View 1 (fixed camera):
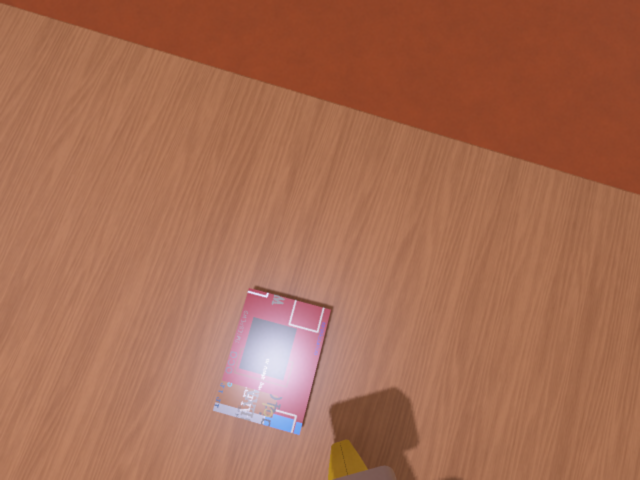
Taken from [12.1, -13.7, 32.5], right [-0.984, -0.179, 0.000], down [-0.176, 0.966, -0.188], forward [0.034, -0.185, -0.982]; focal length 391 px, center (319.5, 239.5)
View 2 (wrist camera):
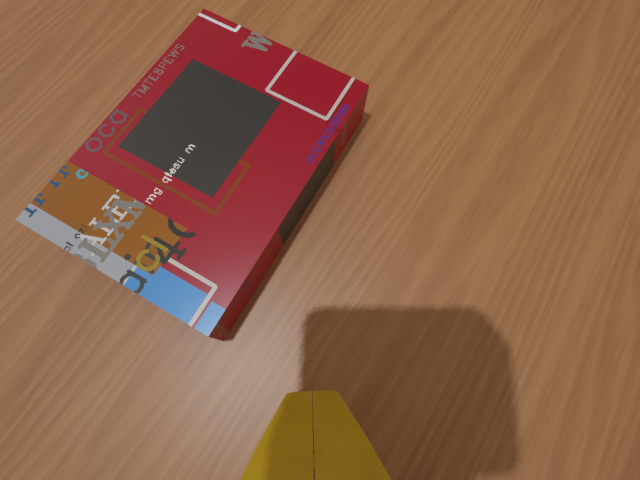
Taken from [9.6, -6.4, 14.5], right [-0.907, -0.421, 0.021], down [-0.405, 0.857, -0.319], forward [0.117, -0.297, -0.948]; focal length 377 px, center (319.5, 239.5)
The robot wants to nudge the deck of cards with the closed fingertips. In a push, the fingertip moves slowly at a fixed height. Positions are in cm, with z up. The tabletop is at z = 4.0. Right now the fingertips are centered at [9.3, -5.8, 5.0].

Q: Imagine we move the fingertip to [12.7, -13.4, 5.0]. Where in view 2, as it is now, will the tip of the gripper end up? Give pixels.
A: [319, 104]

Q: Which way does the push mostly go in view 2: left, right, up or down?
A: up

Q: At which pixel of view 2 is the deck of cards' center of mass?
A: [213, 162]

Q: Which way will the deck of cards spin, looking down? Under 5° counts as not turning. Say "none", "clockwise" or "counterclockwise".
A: counterclockwise
